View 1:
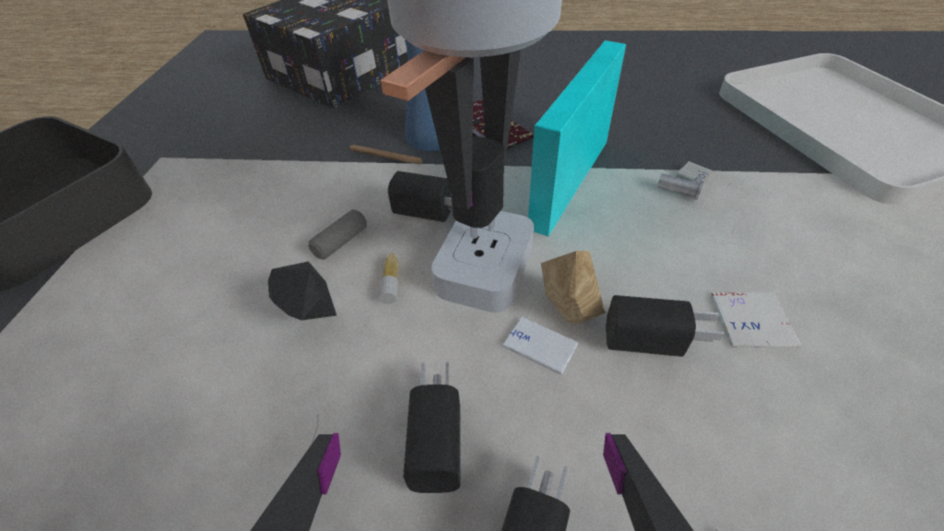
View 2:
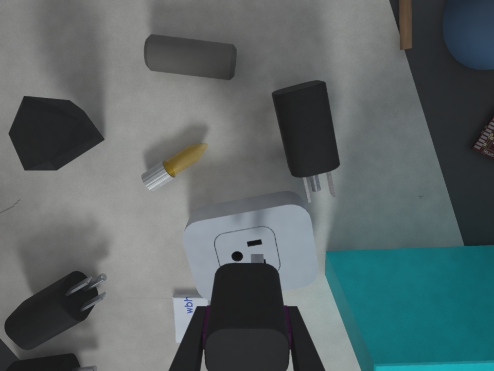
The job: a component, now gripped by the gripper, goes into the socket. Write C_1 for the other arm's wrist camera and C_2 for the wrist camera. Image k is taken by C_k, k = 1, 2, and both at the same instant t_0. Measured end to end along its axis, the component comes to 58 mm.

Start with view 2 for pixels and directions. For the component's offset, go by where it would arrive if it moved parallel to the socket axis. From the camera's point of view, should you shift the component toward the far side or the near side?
The far side
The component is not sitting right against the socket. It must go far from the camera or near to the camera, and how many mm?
Far from the camera, by 1.8 mm.
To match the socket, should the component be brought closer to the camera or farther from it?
Farther
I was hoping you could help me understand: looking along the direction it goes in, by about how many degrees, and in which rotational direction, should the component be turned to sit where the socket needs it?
11° counterclockwise
